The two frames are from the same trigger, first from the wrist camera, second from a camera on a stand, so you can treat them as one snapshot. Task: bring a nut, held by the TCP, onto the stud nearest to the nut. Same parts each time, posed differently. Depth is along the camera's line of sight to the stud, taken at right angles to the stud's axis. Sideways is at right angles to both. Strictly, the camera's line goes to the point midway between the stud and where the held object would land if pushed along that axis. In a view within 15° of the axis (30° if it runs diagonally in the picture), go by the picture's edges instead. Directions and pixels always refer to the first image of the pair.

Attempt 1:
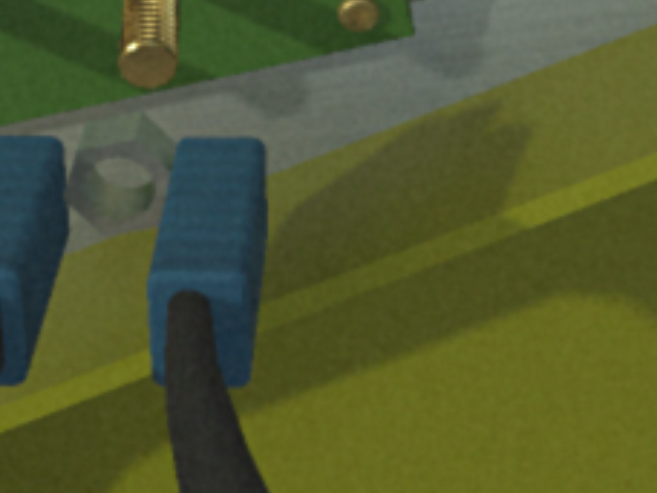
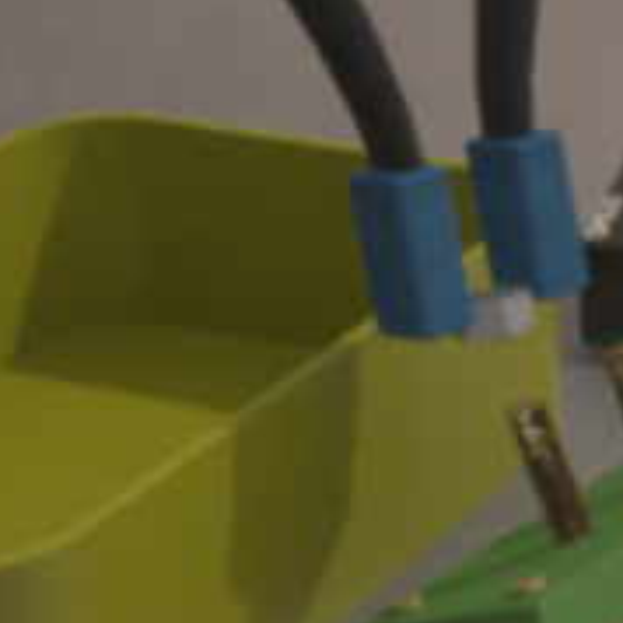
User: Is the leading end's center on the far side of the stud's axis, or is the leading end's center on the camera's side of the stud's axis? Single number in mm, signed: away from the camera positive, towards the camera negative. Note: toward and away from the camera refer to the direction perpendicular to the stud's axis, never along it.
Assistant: 3.6
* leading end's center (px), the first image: x=127, y=157

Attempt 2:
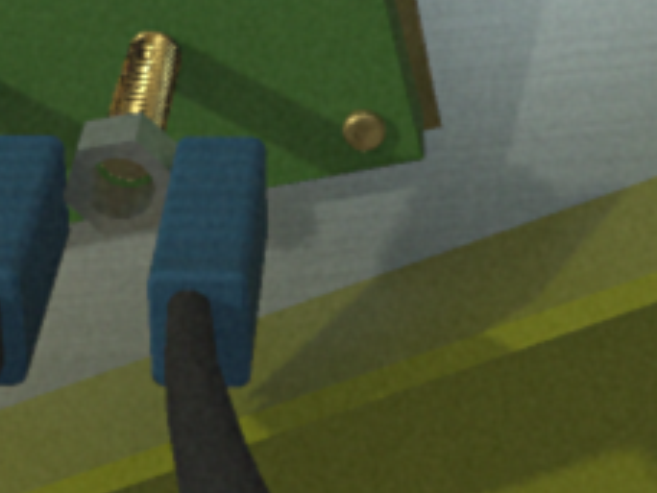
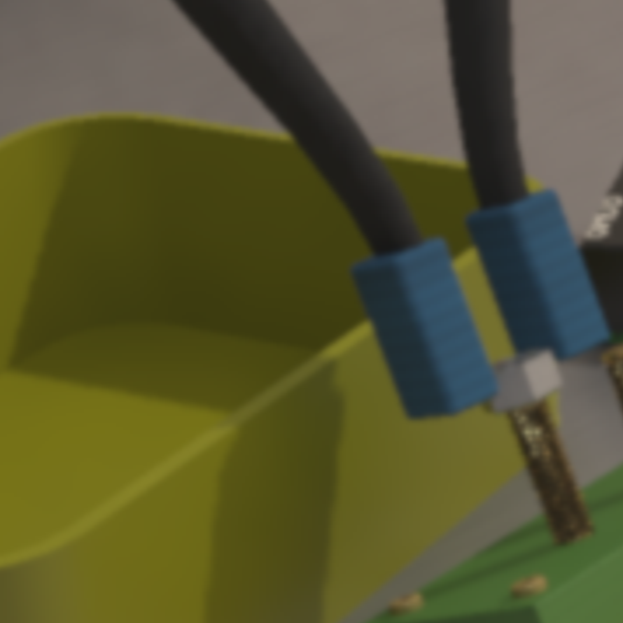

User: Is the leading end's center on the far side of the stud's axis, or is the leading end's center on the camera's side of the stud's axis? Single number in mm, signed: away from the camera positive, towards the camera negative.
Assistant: 0.0
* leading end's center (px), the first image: x=127, y=157

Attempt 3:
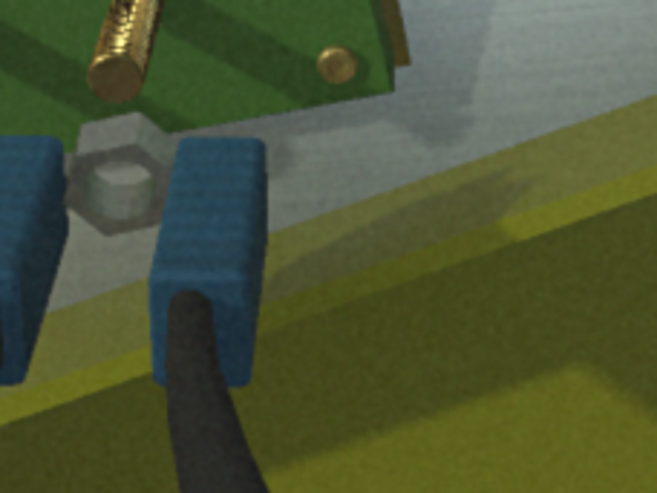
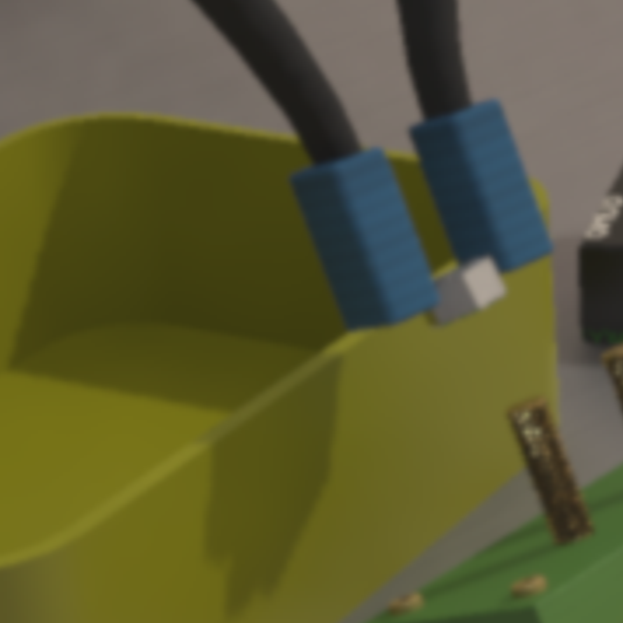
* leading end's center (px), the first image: x=124, y=156

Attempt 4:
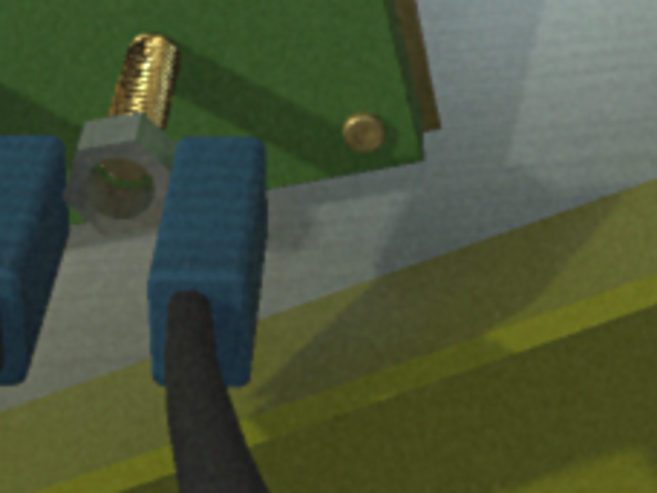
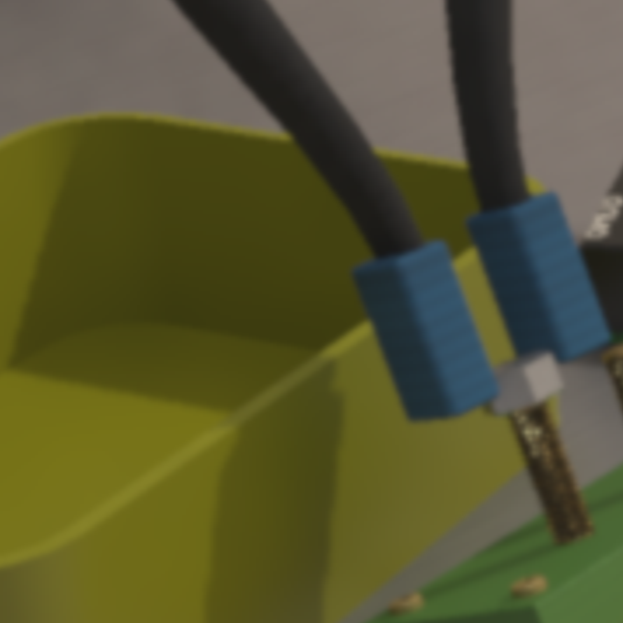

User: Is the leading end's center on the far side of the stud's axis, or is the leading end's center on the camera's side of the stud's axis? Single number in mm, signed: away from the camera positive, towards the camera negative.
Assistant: 0.0
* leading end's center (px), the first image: x=127, y=157

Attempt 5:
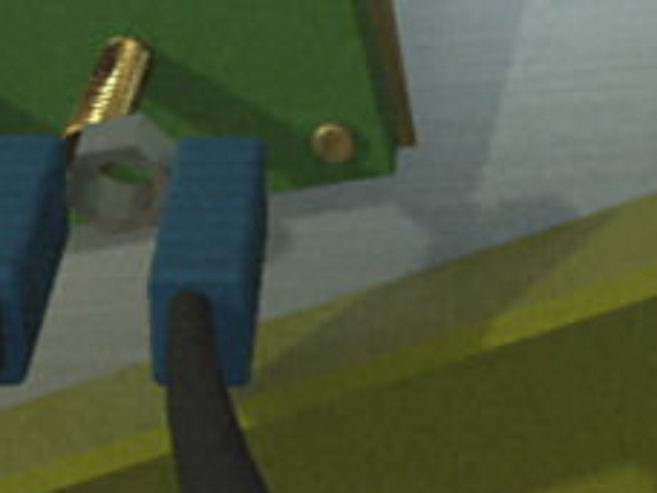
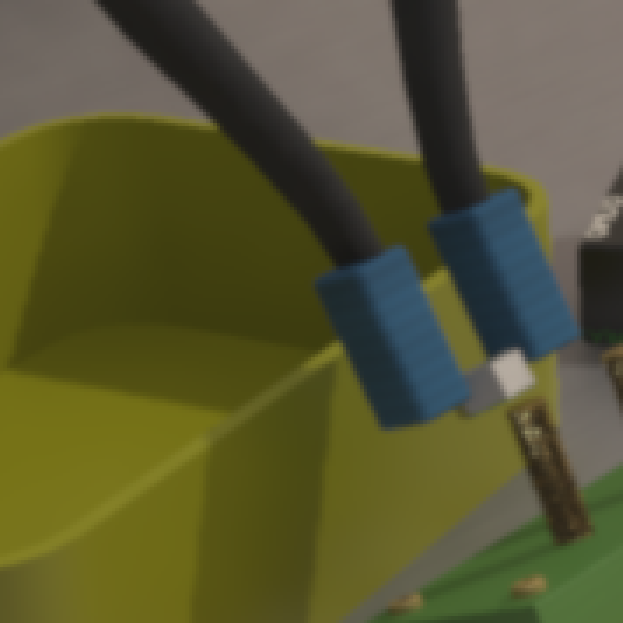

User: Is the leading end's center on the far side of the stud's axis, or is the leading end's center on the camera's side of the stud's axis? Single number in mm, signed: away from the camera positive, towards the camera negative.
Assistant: -2.3
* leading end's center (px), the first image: x=127, y=156

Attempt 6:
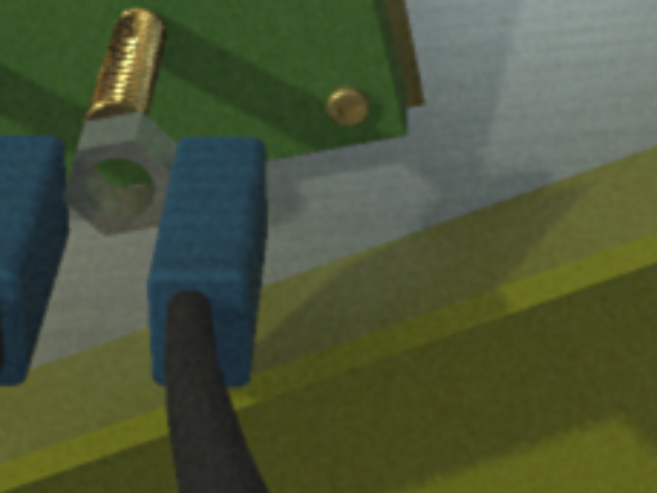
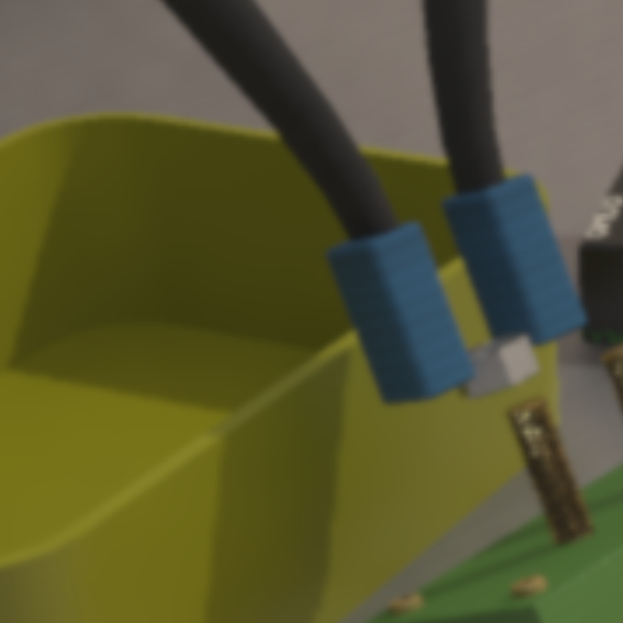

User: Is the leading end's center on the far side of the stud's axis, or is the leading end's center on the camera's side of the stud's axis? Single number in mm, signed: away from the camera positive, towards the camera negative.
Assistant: 0.7
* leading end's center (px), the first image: x=127, y=157
